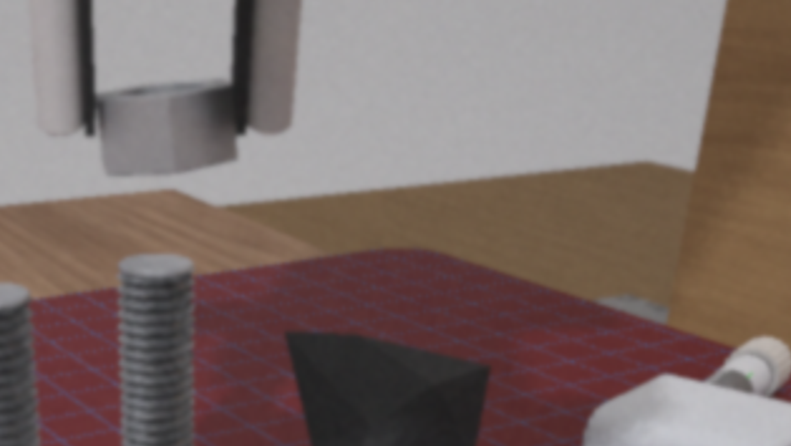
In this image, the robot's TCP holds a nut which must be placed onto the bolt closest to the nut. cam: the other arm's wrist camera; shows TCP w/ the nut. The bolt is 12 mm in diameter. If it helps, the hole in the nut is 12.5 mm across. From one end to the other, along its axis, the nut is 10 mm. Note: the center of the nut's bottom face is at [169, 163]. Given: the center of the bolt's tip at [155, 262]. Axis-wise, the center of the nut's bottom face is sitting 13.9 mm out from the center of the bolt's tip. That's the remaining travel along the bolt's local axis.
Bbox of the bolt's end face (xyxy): [117, 253, 193, 272]
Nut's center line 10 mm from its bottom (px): [161, 90]
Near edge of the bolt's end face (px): [155, 272]

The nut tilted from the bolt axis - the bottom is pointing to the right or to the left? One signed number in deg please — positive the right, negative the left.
6

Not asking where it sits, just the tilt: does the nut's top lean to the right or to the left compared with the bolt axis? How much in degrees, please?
6 deg left

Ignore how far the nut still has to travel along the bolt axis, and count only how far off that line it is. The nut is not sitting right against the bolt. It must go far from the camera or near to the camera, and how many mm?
Near to the camera, by 3 mm.

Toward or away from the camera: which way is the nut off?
Away from the camera

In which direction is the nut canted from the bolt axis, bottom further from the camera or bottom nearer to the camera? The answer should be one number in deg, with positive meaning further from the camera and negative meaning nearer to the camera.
-1

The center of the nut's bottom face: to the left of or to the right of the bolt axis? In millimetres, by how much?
2 mm right

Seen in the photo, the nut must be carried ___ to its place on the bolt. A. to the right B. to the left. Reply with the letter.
B
